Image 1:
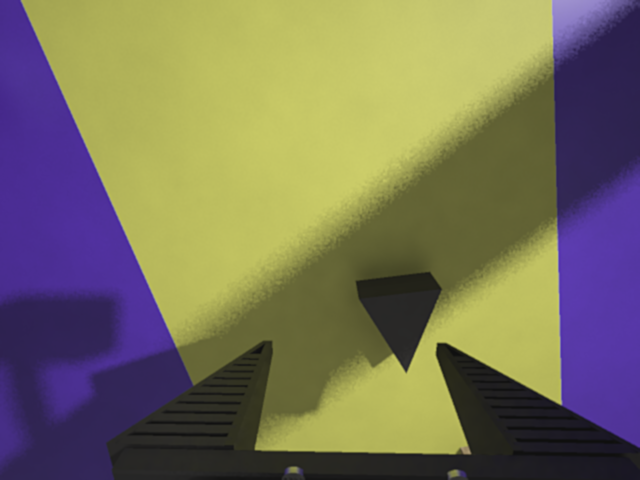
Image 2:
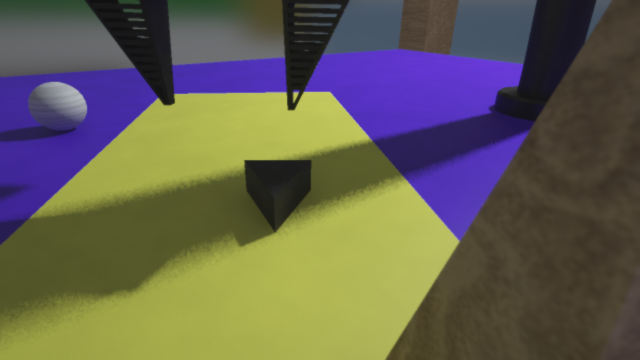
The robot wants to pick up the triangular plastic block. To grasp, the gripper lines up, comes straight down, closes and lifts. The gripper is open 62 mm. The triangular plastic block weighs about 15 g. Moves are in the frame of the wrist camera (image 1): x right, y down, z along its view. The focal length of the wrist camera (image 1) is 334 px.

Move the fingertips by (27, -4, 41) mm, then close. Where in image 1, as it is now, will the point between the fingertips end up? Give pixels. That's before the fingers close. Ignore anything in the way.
(398, 313)

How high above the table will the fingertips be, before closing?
11 mm

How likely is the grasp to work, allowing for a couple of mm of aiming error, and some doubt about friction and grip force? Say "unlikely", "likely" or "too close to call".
likely
